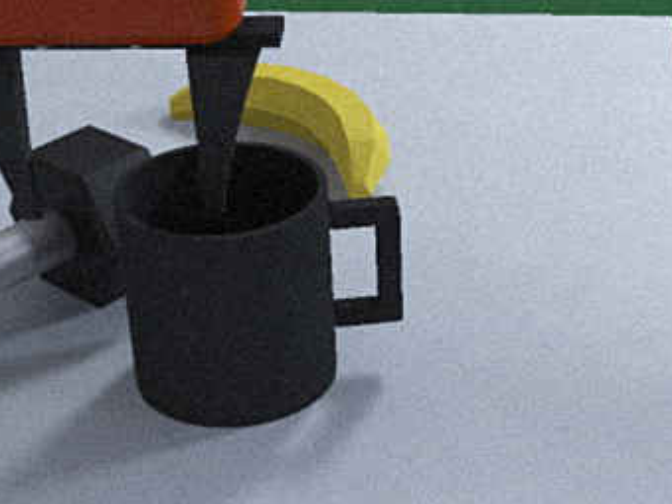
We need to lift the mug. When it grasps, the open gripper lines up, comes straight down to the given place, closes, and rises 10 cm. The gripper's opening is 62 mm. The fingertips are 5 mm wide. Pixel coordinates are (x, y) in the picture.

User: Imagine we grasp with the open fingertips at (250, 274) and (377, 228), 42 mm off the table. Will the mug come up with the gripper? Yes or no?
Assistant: Yes
